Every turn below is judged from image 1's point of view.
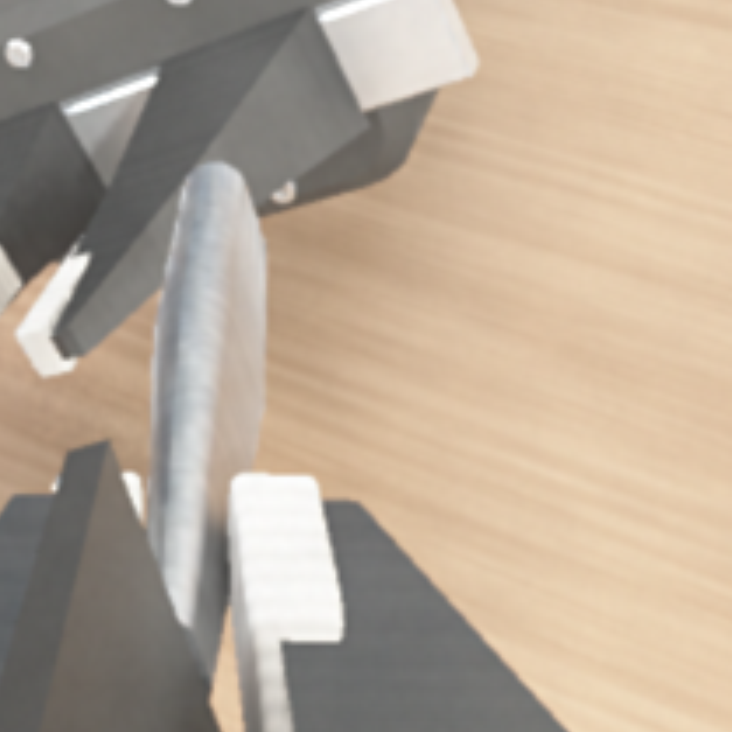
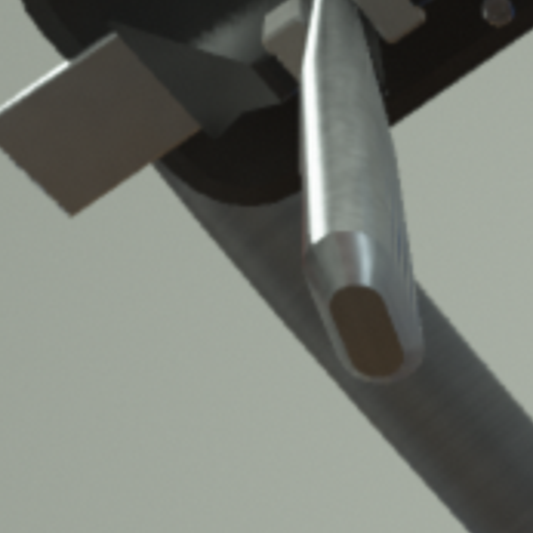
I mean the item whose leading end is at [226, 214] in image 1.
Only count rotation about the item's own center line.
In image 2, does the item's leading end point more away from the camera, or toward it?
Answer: toward

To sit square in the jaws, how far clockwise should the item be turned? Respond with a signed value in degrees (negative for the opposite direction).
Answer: 21
